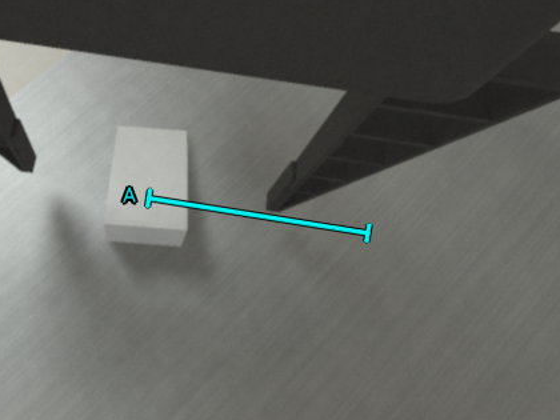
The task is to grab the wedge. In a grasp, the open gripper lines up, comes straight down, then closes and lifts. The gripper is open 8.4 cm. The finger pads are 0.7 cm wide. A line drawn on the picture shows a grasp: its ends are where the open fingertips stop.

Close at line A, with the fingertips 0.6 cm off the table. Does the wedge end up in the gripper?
No
